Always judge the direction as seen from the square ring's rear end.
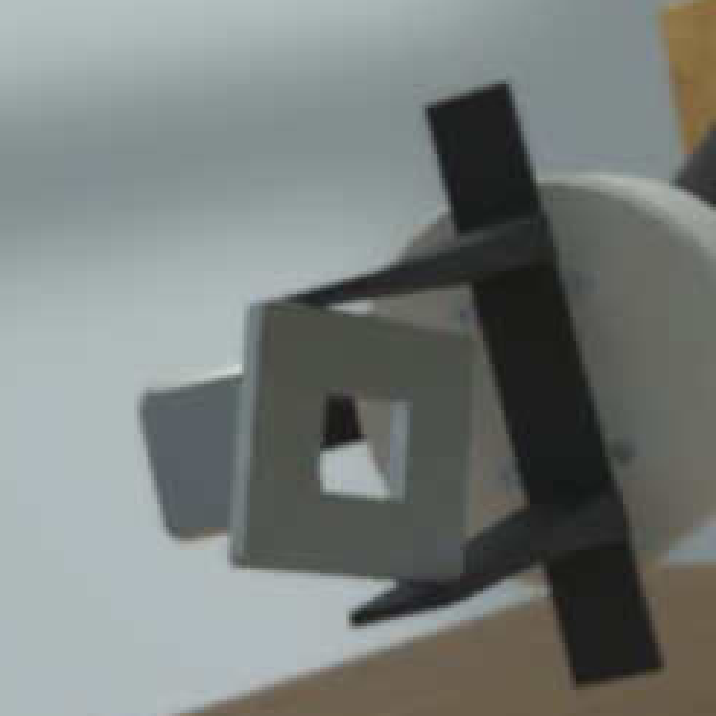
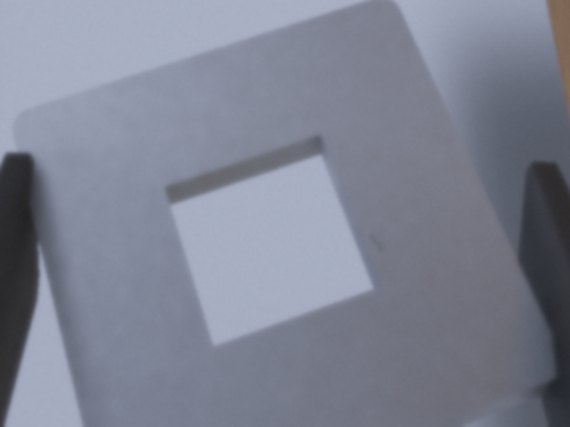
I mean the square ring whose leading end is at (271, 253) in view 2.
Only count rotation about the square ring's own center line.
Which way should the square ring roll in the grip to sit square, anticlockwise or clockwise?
Clockwise
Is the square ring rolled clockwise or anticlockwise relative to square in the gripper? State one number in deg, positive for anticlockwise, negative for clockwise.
19
